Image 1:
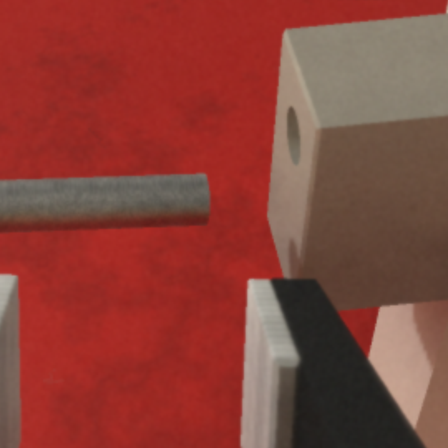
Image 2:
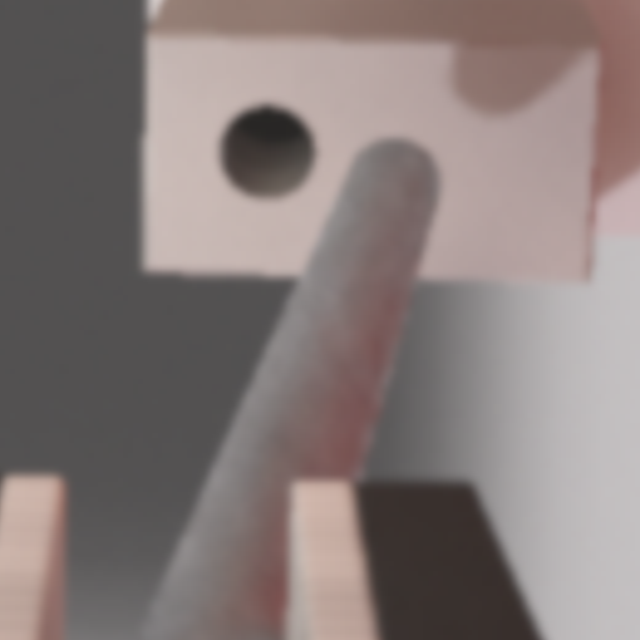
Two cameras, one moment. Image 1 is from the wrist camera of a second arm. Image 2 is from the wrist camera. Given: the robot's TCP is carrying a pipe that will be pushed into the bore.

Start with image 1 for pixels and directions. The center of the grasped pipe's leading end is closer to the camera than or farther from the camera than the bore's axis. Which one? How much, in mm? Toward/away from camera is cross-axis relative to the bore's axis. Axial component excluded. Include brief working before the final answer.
Image 1: tip at [205, 199], bore at [293, 136]
Image 2: tip at [394, 184], bore at [267, 152]
Let g be the gap along the axis, d the offset away from image 1's camera, and s the offset downward in image 1
s ≈ 7.3 mm
In image 1 it looks 12.8 mm out along the axis: 0.98 g + 0.21 d - 0.01 s = 12.8
In image 2 it looks 9.8 mm across the axis (right is positive): 0.78 d + 0.62 s = 9.8
Solving: g = 11.7 mm, d = 6.8 mm
Answer: 6.8 mm farther
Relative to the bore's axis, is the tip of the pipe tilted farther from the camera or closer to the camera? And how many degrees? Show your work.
If it were straight, the pipe would be seen about 83° from end-on
It's seen about 79° from end-on
Its rear end leans 83 - 79 = 4° closer to the camera, so its tip points farther from the camera
Answer: 4° farther
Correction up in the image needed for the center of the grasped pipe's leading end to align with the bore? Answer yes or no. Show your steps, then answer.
Tip at [205, 199], bore at [293, 136]
Gap along the axis ≈ 11.7 mm
Pushed straight in, it lands at [288, 191]
Its miss has a component of 54.2 px down in the image
Scale that way ≈ 7.39 px/mm
Offset = 54.2 / 7.39 = 7.3 mm
Answer: Yes
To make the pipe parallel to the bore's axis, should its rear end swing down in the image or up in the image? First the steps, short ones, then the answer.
Tip at [205, 199]
20 mm back along its center line: [60, 204]
If it were straight, that would be at [61, 213]
The difference has a component of 9.6 px up in the image
At about 7.27 px/mm, that's 9.6 / 7.27 = 1.3 mm
Its rear end leans asin(1.3 / 20) = 4° that way, so its tip points down in the image
Answer: Down
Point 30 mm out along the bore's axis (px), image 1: [66, 158]
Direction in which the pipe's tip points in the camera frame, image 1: [1.00, -0.03, 0.09]
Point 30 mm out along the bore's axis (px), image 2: [253, 246]
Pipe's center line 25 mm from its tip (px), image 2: [363, 267]
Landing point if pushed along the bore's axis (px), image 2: [391, 150]
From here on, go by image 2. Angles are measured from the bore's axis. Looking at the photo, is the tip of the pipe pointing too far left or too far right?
It's pointing too far right.
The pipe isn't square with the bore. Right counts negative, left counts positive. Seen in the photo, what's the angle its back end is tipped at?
5°
